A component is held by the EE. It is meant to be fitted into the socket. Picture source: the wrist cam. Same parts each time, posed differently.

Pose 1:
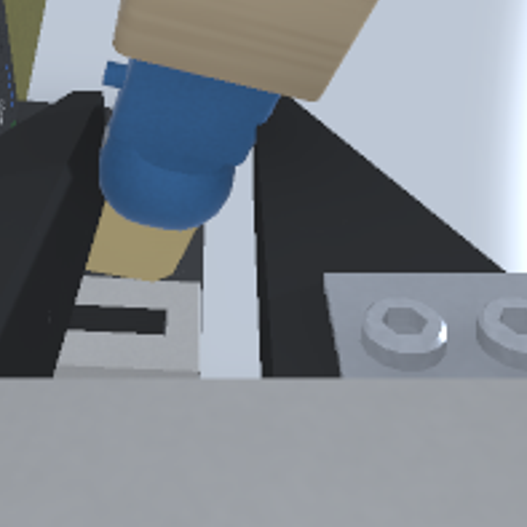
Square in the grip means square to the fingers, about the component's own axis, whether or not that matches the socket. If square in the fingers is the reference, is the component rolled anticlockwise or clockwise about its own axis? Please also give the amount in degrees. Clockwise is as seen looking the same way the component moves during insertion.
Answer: clockwise, 1 degree
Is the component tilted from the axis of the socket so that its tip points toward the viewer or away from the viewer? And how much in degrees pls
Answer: away, 2 degrees
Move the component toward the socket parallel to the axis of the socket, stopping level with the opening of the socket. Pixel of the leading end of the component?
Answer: x=116, y=309

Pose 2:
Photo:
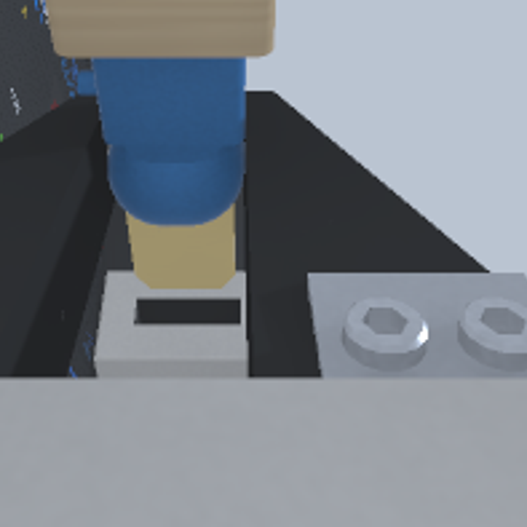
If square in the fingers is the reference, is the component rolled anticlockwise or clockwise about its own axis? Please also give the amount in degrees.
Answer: 0 degrees
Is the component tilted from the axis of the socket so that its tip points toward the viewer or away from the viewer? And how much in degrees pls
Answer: 0 degrees
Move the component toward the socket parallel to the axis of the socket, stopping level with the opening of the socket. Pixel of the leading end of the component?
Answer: x=188, y=311

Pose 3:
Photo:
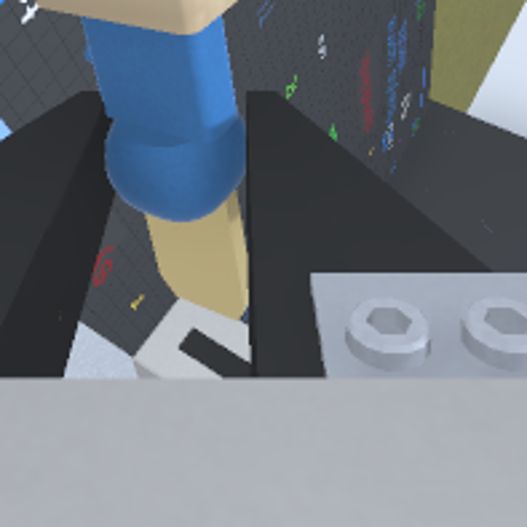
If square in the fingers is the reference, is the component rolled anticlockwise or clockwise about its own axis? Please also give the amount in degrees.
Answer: clockwise, 32 degrees
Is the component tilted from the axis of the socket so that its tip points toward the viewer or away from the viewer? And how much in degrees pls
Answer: toward, 15 degrees
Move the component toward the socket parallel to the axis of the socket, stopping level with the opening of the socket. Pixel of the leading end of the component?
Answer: x=219, y=371

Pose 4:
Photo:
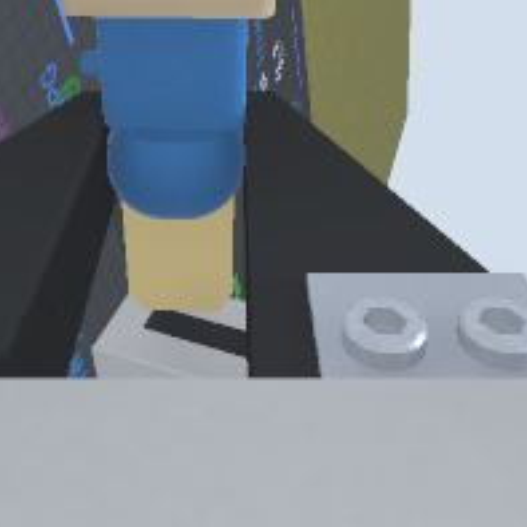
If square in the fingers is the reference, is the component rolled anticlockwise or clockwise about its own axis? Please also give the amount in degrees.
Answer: 0 degrees
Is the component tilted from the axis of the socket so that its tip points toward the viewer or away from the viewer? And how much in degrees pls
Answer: away, 1 degree
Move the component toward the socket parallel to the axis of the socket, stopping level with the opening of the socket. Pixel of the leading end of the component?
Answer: x=184, y=326

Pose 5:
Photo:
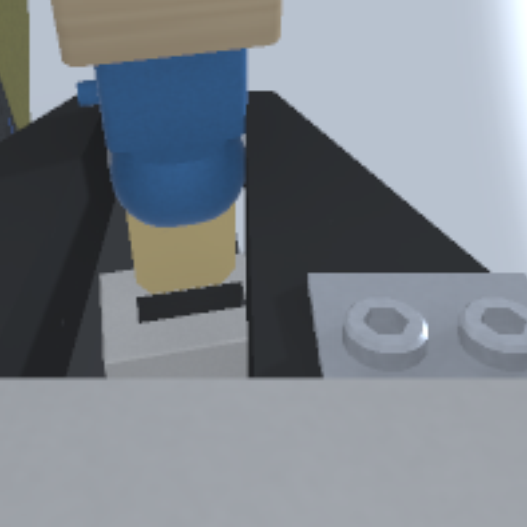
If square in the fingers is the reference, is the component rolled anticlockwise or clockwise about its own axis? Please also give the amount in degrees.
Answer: anticlockwise, 10 degrees
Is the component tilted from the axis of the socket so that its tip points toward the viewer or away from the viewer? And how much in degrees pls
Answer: 0 degrees
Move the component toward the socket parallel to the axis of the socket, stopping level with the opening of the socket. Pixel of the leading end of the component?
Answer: x=187, y=301

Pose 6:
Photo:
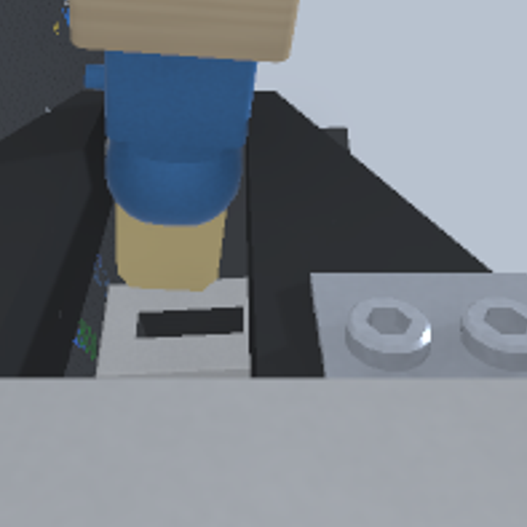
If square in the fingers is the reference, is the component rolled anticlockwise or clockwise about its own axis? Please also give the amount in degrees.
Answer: 0 degrees
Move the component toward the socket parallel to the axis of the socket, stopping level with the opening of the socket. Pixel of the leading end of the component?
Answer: x=174, y=311

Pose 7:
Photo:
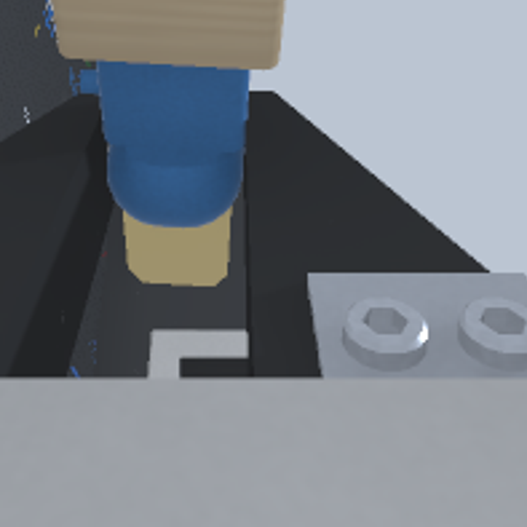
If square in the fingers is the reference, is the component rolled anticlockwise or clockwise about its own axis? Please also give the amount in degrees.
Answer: clockwise, 3 degrees
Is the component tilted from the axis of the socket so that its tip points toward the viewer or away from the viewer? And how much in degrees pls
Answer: away, 1 degree
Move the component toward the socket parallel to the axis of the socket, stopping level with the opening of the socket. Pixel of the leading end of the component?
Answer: x=185, y=372
